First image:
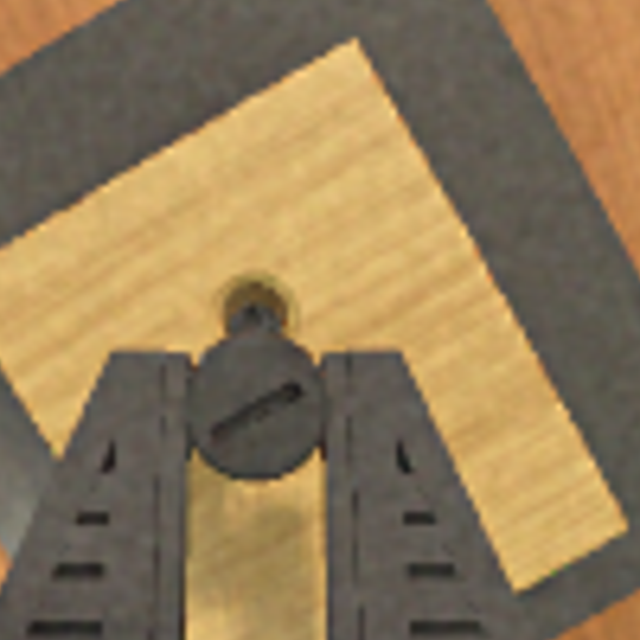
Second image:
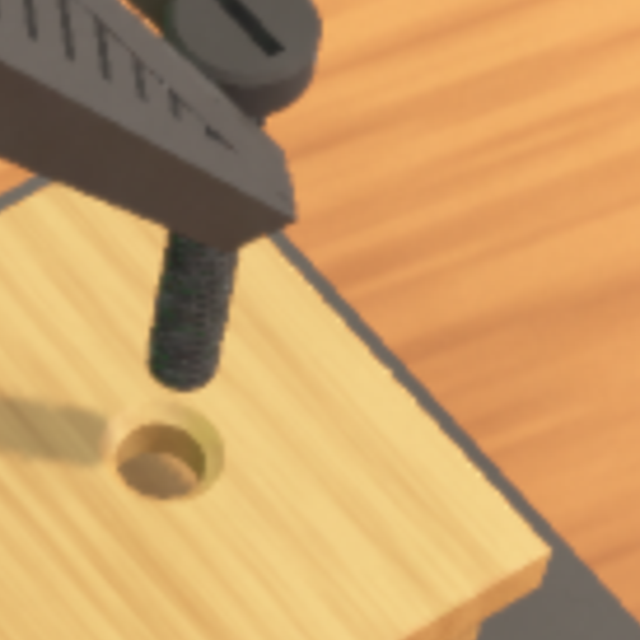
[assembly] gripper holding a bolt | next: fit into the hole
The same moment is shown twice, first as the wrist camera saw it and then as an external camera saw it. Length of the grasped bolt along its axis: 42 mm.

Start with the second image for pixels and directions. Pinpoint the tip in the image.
(181, 364)

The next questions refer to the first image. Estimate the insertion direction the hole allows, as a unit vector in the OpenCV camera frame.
[0.00, -0.21, 0.98]

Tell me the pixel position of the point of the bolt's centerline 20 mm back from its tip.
(255, 363)

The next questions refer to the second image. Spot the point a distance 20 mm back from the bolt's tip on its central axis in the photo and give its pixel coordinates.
(209, 210)

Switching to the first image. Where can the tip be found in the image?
(255, 331)

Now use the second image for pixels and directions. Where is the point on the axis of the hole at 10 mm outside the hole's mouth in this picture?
(176, 380)

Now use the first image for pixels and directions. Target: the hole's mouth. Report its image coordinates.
(254, 317)

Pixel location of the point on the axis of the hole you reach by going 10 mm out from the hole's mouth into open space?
(254, 329)

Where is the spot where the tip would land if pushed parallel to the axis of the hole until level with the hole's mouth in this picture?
(255, 316)

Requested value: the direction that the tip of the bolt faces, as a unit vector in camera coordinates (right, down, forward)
[0.00, -0.22, 0.98]

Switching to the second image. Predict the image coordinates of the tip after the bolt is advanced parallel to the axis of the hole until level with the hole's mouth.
(164, 452)

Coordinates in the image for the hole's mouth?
(162, 451)
